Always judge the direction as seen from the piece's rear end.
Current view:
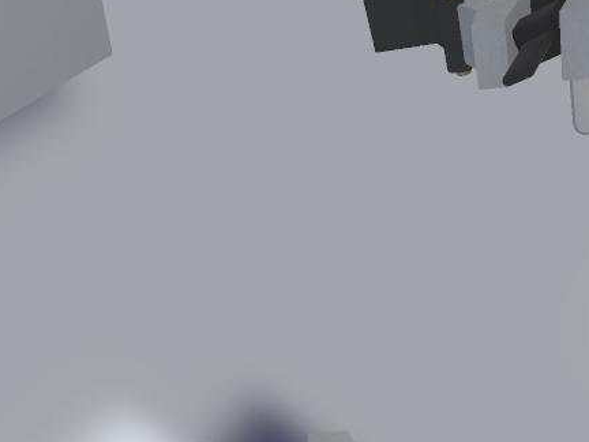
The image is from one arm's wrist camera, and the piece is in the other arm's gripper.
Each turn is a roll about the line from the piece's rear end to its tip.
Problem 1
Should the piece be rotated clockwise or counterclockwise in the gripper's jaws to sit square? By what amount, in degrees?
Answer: 18° counterclockwise

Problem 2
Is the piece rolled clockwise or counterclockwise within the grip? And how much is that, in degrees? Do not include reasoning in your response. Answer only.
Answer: 18° clockwise
